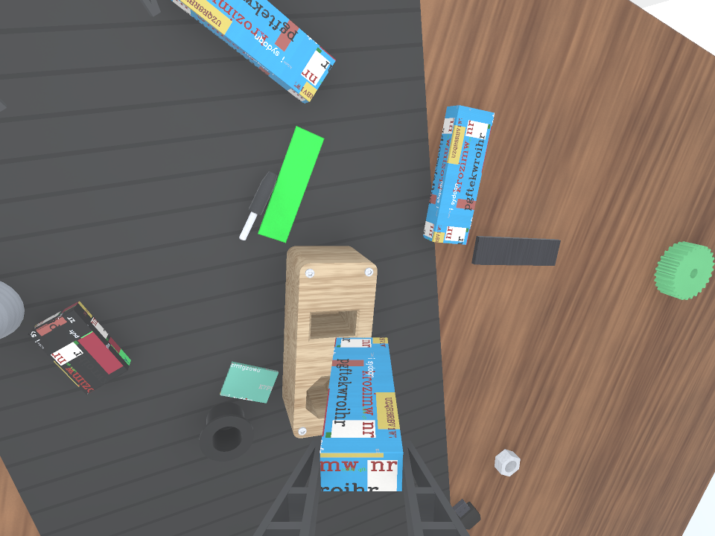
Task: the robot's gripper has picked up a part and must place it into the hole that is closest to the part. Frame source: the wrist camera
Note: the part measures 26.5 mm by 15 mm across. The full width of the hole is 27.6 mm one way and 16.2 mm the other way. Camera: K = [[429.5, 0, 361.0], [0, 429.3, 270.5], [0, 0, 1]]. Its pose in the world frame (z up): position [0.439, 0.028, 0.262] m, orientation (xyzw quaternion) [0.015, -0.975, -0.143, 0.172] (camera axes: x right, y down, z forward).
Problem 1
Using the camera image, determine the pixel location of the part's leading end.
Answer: (361, 350)

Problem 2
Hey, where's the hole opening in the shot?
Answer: (334, 325)

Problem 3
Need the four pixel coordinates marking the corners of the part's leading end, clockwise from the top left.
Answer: (335, 337), (387, 337), (386, 363), (336, 363)

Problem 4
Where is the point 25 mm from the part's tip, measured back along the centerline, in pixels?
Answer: (361, 375)

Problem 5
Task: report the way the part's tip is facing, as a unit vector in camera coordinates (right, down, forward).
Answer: [0.00, -0.27, 0.96]

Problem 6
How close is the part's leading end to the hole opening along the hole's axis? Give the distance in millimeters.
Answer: 33.6 mm

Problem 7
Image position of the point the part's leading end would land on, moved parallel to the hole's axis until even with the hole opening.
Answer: (342, 324)

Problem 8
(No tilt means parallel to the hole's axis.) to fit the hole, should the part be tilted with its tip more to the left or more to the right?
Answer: left

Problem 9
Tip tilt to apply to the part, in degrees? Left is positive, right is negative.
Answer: +19°

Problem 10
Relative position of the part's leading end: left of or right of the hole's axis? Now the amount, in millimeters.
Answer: 4.9 mm right

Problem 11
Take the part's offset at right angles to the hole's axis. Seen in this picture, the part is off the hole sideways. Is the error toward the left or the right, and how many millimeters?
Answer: Toward the right, 4.9 mm

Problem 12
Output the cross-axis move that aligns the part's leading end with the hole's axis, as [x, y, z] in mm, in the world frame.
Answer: [4.9, 0.1, 0.0]

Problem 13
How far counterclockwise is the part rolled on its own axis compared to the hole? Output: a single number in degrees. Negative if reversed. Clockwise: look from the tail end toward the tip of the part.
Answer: 4

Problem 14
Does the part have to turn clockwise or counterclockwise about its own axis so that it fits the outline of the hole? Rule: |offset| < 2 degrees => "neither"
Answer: Clockwise

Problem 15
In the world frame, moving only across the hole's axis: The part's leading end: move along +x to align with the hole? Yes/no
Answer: Yes

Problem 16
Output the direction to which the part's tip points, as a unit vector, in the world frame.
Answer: [-0.33, 0.00, -0.94]
